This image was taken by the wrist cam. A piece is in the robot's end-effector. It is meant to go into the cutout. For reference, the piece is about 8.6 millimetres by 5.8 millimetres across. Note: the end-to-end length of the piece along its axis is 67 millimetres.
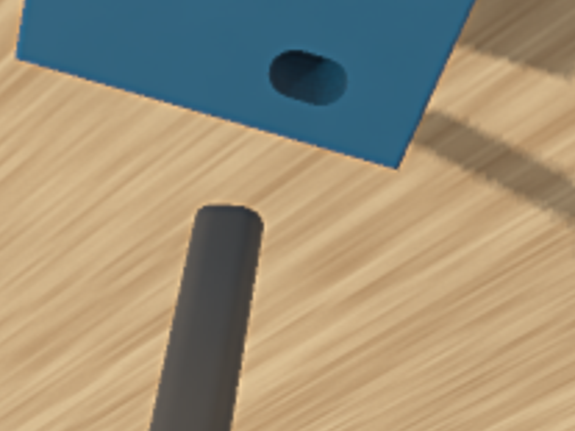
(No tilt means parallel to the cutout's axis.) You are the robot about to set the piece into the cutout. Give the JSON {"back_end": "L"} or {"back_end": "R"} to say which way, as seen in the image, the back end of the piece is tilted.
{"back_end": "L"}
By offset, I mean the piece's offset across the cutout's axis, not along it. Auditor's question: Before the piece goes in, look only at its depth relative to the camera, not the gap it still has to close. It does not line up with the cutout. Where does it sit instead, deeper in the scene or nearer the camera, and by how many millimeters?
Deeper in the scene, 21.1 mm
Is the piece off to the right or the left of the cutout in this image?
The left
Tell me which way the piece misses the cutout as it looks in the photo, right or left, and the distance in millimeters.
Left, 7.6 millimeters
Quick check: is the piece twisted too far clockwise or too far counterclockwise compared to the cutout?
counterclockwise
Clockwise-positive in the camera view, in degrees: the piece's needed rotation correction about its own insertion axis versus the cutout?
14.8°
